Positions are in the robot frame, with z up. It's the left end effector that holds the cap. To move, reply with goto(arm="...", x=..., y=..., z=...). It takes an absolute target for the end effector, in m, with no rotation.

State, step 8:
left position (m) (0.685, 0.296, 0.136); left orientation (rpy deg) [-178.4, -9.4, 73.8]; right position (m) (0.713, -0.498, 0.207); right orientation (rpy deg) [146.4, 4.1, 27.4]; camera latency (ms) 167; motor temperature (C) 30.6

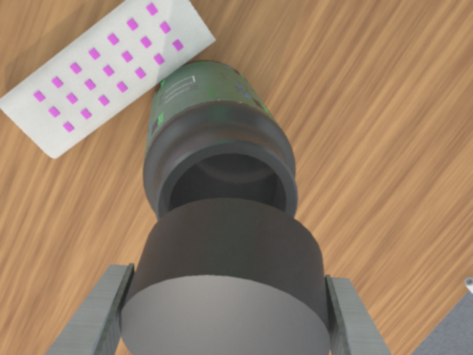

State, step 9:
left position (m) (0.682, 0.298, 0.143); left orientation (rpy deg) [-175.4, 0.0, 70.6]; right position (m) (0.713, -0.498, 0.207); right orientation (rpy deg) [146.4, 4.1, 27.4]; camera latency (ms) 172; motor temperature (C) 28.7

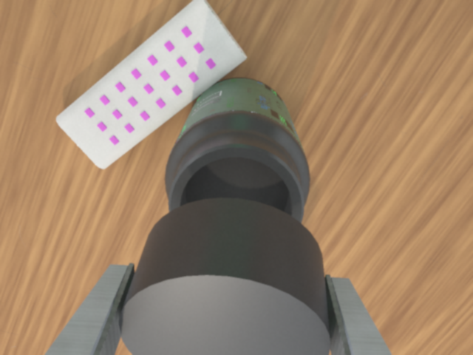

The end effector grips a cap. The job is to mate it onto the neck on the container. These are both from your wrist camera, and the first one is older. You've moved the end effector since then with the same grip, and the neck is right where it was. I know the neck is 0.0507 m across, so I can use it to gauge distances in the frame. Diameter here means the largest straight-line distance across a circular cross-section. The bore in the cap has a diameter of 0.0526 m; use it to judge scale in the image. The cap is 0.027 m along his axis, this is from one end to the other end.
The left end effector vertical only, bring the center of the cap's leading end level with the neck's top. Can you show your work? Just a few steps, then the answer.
Now at (0.682, 0.298, 0.143)
Move by (0.000, 0.000, -0.027)
x: 0.682 + 0.000 = 0.682
y: 0.298 + 0.000 = 0.298
z: 0.143 - 0.027 = 0.116
Final answer: goto(arm="left", x=0.682, y=0.298, z=0.116)
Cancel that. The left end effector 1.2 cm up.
goto(arm="left", x=0.682, y=0.298, z=0.155)
